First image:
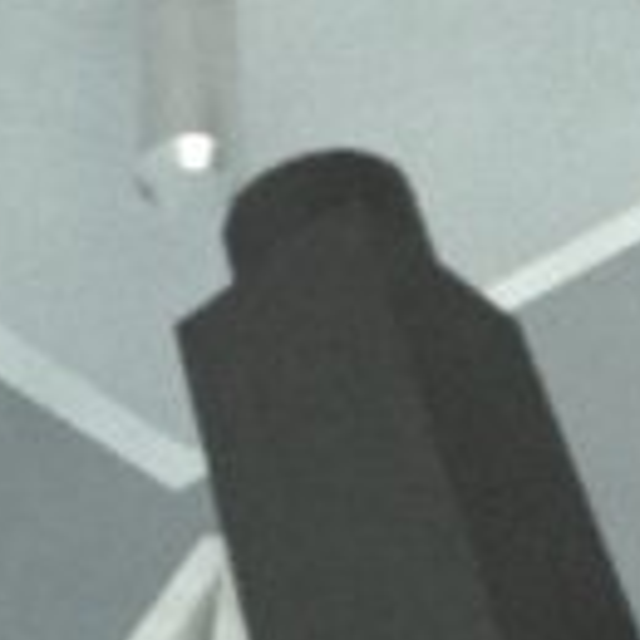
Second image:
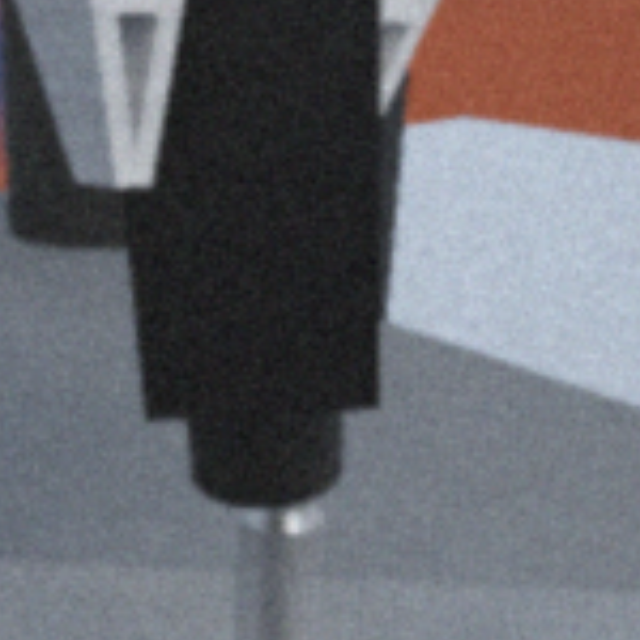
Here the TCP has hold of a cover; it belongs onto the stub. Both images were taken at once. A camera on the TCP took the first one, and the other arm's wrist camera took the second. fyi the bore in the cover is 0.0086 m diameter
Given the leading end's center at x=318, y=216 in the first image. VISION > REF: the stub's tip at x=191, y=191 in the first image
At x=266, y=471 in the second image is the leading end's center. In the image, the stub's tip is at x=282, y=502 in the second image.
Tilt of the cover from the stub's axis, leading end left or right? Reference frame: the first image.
left
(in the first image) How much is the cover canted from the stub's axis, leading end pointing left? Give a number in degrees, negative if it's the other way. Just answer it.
+9.3
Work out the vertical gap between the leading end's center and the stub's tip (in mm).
7.0
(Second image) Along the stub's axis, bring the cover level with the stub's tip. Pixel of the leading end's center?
x=262, y=543
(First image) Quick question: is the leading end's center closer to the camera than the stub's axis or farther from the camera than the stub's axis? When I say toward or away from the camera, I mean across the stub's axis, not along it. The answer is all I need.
closer
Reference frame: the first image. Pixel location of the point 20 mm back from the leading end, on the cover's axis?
x=393, y=454
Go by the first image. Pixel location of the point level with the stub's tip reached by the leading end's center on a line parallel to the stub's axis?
x=311, y=141
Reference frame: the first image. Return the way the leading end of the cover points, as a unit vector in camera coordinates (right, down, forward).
[-0.28, -0.65, 0.70]
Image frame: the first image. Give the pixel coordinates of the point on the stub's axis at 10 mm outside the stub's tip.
x=194, y=301
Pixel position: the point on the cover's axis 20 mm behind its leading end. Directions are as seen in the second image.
x=255, y=258
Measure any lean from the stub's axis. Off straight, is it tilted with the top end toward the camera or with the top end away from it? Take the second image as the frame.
Top toward
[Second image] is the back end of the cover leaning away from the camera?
no
